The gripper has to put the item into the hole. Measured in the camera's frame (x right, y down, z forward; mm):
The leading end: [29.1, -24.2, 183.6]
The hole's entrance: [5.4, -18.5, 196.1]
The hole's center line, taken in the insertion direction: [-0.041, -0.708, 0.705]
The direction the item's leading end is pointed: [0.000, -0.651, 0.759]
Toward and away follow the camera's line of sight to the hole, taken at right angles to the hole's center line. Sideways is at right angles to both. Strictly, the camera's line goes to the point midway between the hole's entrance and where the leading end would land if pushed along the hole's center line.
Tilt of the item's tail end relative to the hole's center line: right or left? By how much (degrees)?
1° left
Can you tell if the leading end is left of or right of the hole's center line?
right
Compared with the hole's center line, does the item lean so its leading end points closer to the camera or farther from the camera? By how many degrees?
5° farther
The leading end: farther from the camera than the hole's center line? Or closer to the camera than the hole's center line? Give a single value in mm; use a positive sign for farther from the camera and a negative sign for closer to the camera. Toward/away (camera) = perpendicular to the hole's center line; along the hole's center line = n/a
-8.2
